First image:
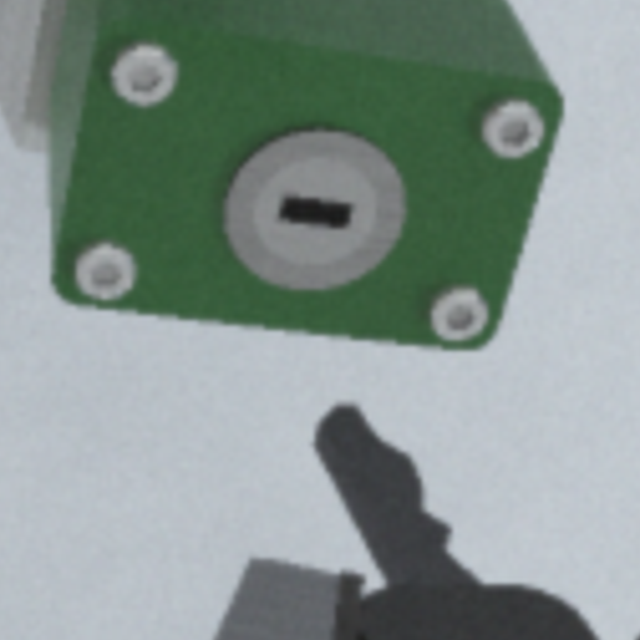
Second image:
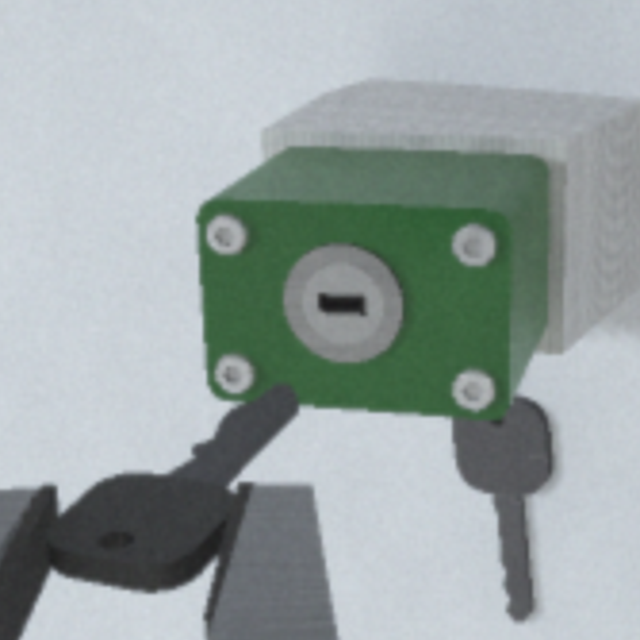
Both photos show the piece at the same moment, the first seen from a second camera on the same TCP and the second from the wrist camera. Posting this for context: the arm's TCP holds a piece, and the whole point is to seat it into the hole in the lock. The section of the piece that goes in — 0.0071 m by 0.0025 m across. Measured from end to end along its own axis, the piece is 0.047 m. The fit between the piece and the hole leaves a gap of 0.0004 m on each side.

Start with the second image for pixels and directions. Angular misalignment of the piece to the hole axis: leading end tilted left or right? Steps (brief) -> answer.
Leading end at (283, 392)
30 mm back along its center line: (175, 498)
If it were straight, that would be at (203, 485)
The difference has a component of 31.4 px left
At about 8.01 px/mm, that's 31.4 / 8.01 = 3.9 mm
Its rear end leans asin(3.9 / 30) = 7° that way, so its leading end points right
Final answer: Right

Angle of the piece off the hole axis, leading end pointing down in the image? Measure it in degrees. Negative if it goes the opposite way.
-4

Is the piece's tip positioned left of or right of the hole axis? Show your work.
Leading end at (283, 392), hole at (342, 304)
Gap along the axis ≈ 38.5 mm
Pushed straight in, it lands at (359, 304)
Its miss has a component of 16.8 px right
Scale that way ≈ 6.16 px/mm
Offset = 16.8 / 6.16 = 2.7 mm
Final answer: Right

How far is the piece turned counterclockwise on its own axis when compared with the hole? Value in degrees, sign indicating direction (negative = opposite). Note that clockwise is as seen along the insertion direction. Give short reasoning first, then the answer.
Across its leading end, its midline runs from (276, 391) to (290, 393)
Matched to the hole, that would run from (276, 391) to (290, 393)
So it's rolled about 0°
Final answer: 0
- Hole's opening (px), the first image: (315, 212)
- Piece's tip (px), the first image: (343, 416)
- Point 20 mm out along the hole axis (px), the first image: (342, 310)
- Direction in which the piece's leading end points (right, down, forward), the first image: [-0.34, -0.40, 0.85]
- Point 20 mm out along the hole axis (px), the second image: (305, 346)
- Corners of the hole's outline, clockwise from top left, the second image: (318, 293), (366, 295), (367, 315), (319, 312)
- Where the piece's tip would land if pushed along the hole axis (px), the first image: (290, 209)

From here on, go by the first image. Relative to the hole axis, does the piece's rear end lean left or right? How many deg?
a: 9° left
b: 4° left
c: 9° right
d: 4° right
c

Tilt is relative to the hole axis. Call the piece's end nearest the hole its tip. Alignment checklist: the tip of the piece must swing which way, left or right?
right
